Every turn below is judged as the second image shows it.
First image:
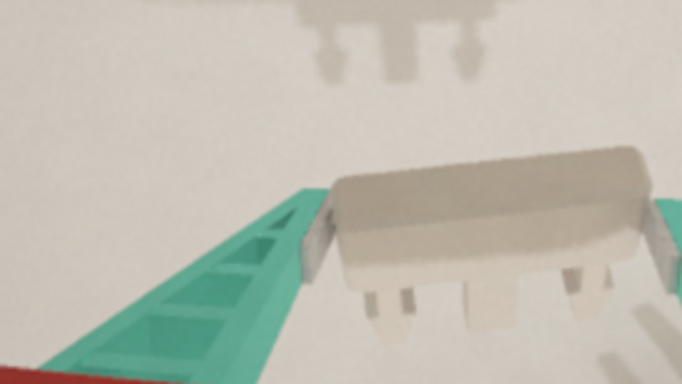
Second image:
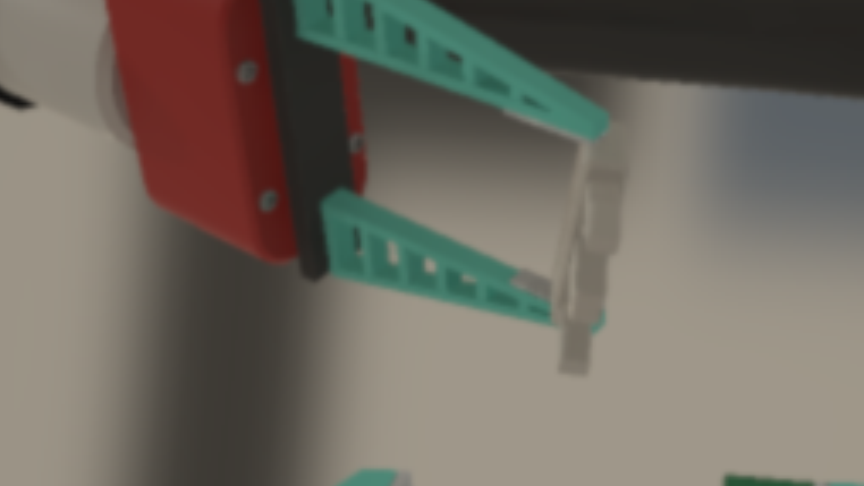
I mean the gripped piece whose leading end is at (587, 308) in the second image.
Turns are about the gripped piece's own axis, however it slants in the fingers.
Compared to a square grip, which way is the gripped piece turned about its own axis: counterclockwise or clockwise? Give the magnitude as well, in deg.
10 degrees clockwise
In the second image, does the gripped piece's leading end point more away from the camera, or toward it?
Toward
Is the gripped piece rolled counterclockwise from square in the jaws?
No
